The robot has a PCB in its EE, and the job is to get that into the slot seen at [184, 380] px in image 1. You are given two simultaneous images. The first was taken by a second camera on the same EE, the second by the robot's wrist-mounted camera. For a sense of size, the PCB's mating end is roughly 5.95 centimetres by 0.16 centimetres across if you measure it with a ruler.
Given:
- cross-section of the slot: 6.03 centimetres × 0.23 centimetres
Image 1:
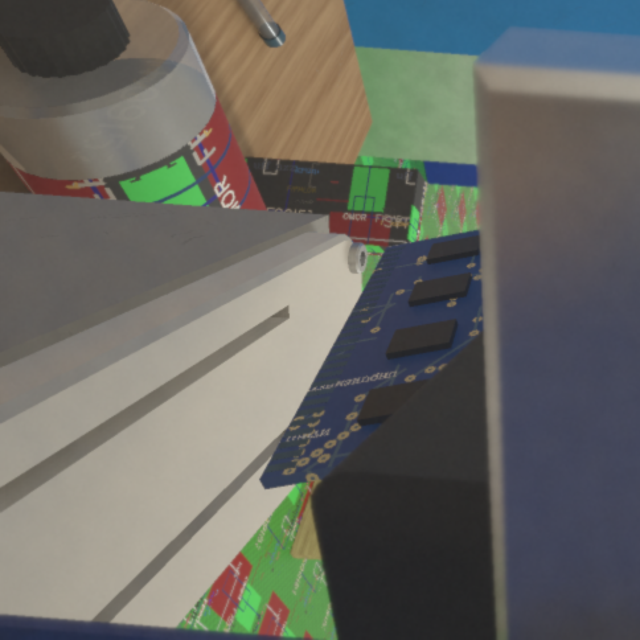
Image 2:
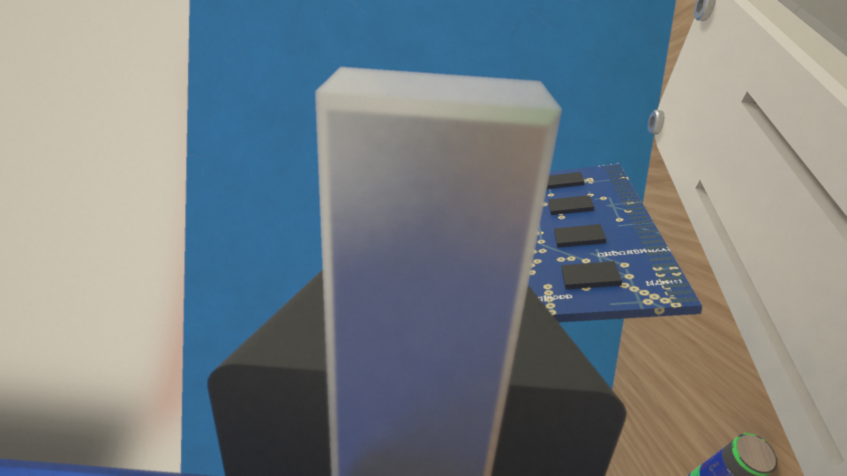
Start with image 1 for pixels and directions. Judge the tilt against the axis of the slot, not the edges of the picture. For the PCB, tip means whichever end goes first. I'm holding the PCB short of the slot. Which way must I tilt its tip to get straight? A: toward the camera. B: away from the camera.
A

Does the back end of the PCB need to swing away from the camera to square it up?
Yes

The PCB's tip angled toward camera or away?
away

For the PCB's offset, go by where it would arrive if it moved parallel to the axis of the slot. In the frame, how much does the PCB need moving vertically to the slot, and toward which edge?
7 mm, toward the bottom edge

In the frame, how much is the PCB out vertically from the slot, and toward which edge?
7 mm, toward the top edge

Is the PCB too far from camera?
Yes

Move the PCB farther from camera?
No

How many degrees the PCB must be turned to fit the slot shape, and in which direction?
15° clockwise

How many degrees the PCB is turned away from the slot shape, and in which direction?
15° counterclockwise

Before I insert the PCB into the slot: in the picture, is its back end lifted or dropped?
Lifted

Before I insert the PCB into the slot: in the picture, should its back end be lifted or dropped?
Dropped

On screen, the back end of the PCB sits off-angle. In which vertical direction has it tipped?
Up
